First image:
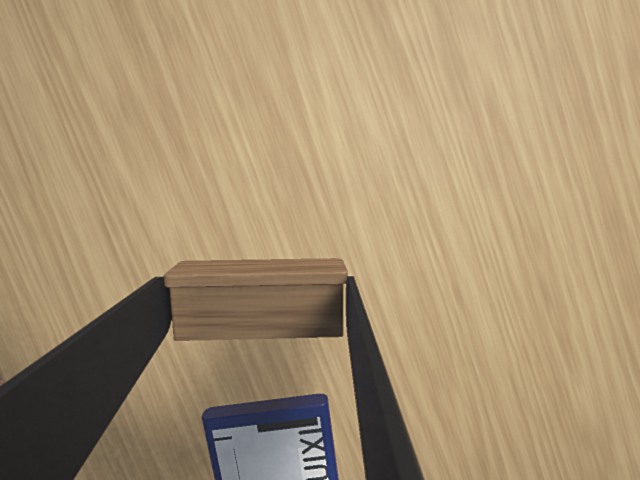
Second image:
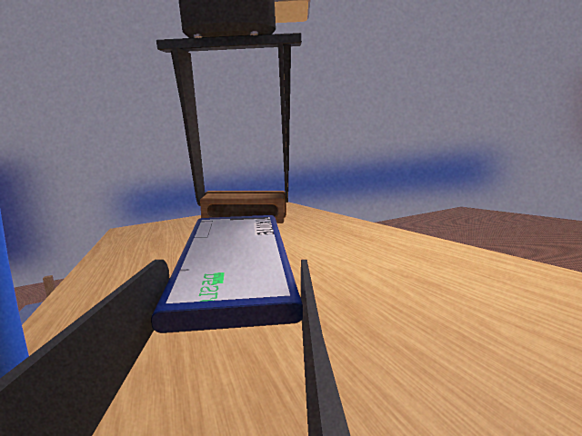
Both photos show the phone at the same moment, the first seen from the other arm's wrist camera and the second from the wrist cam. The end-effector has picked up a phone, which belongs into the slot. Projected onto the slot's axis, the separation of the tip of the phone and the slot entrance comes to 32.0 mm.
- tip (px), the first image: x=264, y=405
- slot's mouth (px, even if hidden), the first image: x=261, y=328
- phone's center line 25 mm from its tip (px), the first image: x=274, y=460
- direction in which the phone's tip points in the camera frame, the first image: [-0.12, -0.97, -0.21]
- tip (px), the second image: x=236, y=222
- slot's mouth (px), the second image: x=242, y=211
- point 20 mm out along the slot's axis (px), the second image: x=238, y=217
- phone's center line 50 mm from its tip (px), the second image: x=234, y=249
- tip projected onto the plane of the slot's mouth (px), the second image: x=242, y=211
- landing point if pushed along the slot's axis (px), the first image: x=262, y=328
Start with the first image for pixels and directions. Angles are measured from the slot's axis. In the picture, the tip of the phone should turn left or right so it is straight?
right
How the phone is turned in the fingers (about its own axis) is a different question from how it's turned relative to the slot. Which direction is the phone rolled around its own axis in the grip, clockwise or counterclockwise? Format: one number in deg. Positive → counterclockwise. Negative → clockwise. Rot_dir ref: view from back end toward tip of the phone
+1
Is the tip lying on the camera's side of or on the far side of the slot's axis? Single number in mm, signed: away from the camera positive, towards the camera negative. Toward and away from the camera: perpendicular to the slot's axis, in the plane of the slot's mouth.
+0.2
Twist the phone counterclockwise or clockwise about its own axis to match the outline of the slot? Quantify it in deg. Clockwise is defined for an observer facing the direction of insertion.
clockwise, 1°
